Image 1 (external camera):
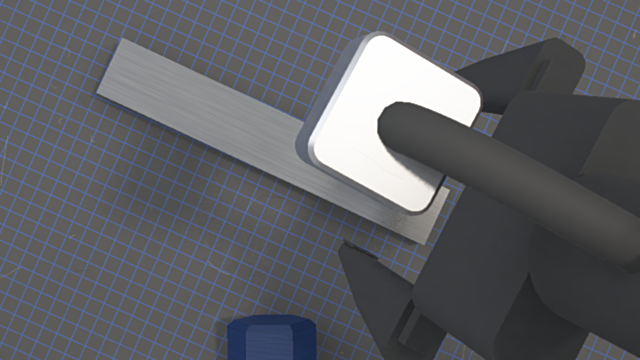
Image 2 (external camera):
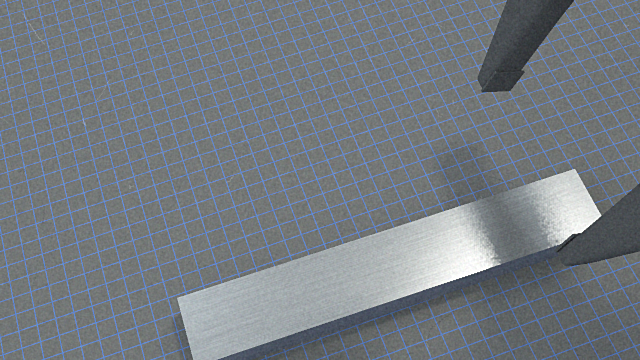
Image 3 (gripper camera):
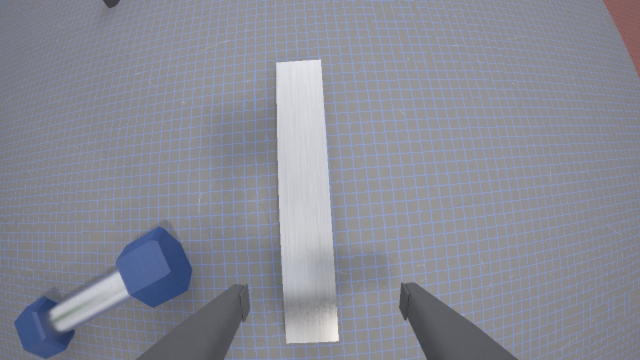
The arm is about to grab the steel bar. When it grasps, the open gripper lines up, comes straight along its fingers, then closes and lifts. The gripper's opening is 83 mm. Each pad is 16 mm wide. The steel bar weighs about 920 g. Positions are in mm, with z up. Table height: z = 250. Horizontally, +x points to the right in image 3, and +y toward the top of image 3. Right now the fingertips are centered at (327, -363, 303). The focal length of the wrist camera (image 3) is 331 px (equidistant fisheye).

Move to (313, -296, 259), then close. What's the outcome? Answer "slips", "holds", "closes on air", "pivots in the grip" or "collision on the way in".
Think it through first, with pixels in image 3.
Open fingertips: (245, 192) and (363, 191)
Their height above the table: 9 mm
Way in: clear.
The fingers overlap it by 12 mm from their tips.
Width at the pads: 34 mm
Once gripped, the pads press on it head-on.
Weight: about 920 g
Center of mass: (304, 193)
The pads can hold that.
Answer: holds

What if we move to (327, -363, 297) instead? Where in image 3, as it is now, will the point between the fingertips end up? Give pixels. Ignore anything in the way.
(324, 296)

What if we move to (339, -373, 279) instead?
(344, 308)

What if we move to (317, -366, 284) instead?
(308, 298)

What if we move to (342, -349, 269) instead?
(348, 269)

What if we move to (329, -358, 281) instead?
(328, 284)
